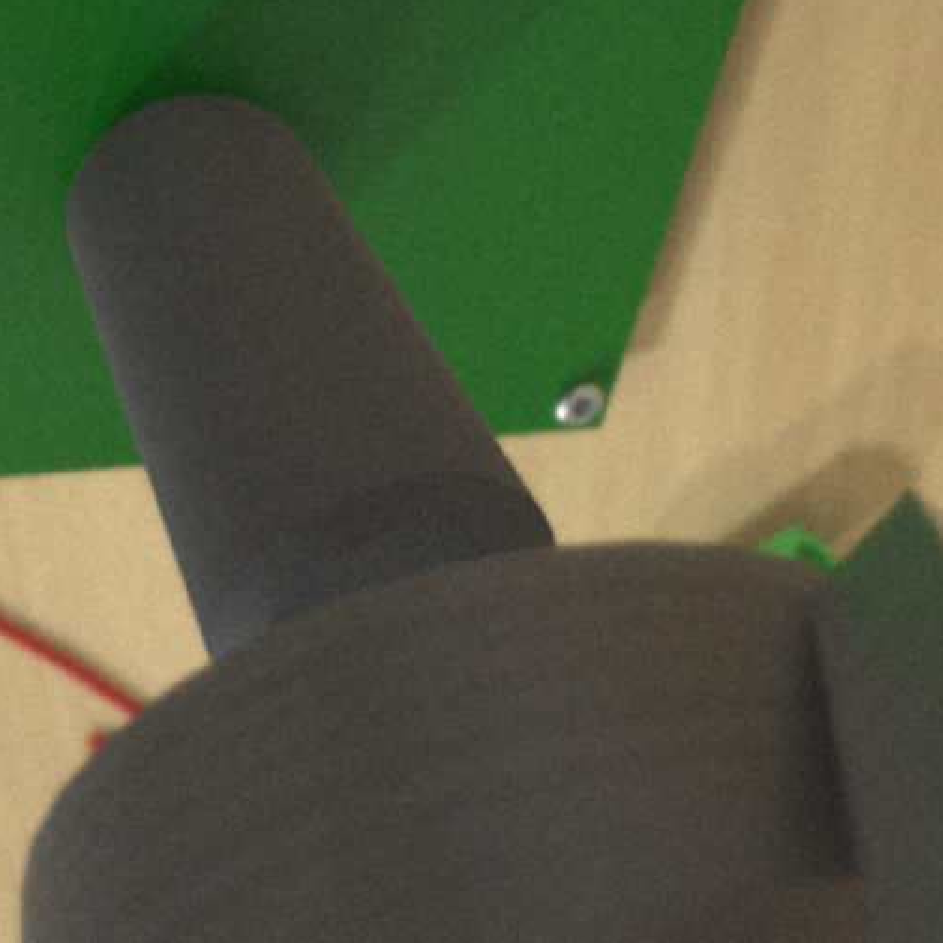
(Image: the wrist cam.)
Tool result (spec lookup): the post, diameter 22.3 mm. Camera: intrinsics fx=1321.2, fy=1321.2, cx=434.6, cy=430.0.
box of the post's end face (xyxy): [254, 521, 541, 741]
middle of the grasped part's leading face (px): [493, 840]
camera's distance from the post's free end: 8.0 cm
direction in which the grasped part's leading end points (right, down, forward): [-0.22, -0.68, 0.70]
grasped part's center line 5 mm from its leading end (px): [519, 933]
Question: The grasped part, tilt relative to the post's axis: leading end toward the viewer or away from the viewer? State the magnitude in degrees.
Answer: 1° toward
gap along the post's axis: 15.0 mm
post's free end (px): [403, 638]
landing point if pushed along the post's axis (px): [392, 632]
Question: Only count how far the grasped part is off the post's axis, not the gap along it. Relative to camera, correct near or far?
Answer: Far
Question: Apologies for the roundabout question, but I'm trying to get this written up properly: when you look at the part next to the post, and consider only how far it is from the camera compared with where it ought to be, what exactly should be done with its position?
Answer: Move it farther from the camera
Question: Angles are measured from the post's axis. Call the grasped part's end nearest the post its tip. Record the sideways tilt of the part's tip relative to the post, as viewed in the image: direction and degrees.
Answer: Right, 9°
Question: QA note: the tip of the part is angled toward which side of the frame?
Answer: Right
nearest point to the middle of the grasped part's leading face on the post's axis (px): [504, 845]
